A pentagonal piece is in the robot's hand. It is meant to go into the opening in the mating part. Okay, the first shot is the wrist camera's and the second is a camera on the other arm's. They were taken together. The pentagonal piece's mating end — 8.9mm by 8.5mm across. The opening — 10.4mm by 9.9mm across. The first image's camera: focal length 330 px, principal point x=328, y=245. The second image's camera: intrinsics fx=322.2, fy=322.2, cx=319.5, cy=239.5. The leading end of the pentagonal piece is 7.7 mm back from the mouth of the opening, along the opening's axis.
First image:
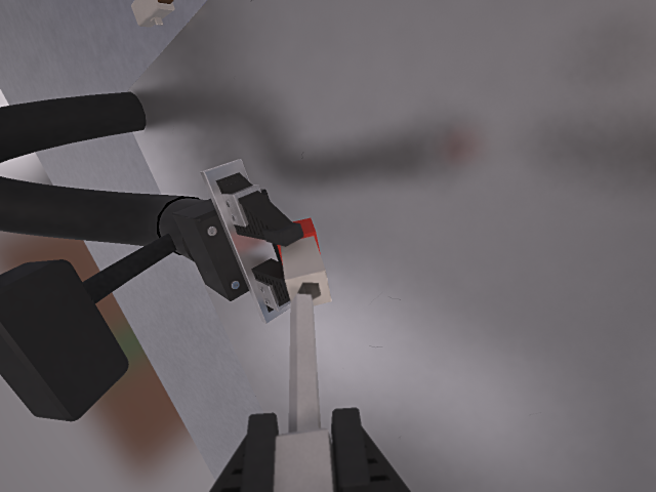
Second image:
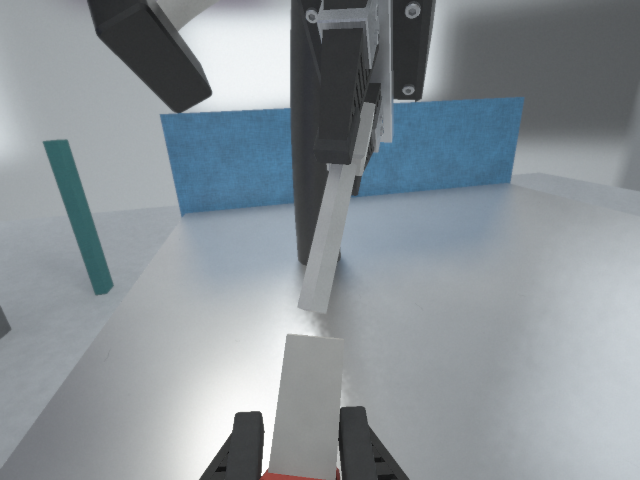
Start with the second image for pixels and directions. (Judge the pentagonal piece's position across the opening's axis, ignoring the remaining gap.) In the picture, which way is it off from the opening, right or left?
left
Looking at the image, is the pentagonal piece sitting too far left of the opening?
Yes
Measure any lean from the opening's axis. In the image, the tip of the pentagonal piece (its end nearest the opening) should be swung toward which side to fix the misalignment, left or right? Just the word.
right
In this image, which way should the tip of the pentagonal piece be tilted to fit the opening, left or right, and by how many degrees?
Right, 7 degrees
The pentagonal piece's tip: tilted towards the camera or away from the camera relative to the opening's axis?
away
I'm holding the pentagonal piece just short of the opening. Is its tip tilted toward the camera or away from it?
Away from the camera.
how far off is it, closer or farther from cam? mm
closer, 3.2 mm
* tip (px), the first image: x=302, y=301
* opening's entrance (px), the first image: x=309, y=291
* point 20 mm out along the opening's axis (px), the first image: x=317, y=324
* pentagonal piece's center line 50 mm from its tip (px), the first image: x=306, y=439
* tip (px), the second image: x=311, y=311
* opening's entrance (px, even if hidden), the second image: x=316, y=339
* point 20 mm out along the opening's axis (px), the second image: x=322, y=276
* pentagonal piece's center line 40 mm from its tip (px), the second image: x=338, y=192
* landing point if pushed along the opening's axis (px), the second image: x=309, y=337
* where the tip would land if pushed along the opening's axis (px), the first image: x=300, y=289
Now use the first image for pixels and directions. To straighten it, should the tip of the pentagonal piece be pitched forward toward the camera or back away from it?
The tip should be pitched back away from the camera.
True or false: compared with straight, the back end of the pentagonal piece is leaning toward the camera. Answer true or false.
false
